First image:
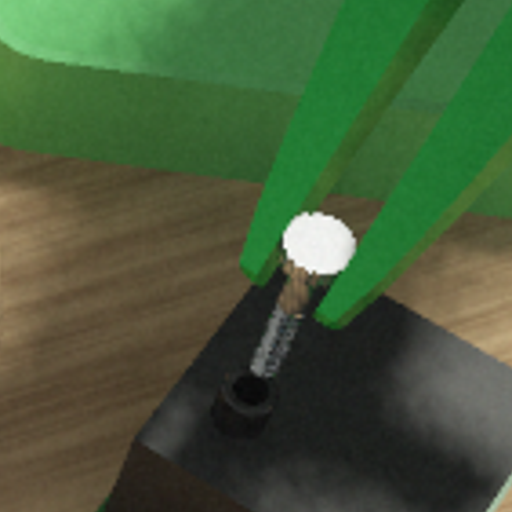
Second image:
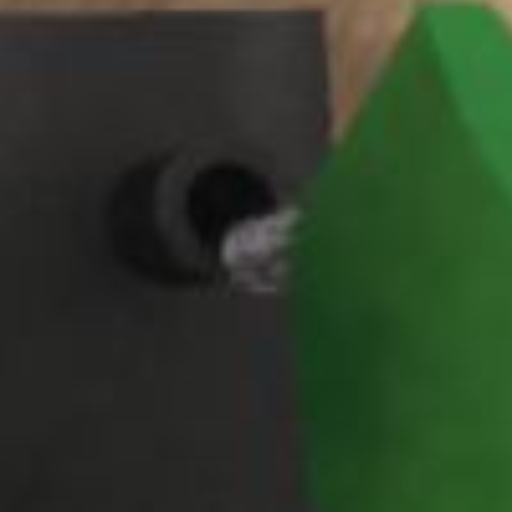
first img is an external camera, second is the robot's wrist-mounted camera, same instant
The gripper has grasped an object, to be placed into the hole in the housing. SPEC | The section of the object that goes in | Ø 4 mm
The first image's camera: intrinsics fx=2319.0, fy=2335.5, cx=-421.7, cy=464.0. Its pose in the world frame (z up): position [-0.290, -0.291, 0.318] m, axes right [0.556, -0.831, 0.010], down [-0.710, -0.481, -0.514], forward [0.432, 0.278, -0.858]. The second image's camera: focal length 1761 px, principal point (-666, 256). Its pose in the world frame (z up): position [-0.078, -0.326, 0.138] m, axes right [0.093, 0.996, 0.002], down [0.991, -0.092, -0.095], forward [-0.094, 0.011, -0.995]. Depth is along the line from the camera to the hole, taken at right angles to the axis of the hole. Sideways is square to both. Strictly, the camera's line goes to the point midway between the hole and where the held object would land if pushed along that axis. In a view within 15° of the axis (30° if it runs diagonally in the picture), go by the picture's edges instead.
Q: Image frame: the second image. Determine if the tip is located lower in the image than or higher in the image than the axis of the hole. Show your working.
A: Tip at (258, 257), hole at (230, 207)
Gap along the axis ≈ 2.1 mm
Pushed straight in, it lands at (238, 261)
Its miss has a component of 54.5 px toward the bottom of the picture
Scale that way ≈ 17.75 px/mm
Offset = 54.5 / 17.75 = 3.1 mm
So: lower
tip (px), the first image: (263, 366)
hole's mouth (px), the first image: (251, 389)
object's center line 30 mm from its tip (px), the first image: (317, 247)
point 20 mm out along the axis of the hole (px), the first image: (289, 310)
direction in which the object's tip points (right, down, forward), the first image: [0.02, 0.49, 0.87]
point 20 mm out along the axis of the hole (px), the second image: (454, 153)
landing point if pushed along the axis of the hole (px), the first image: (260, 374)
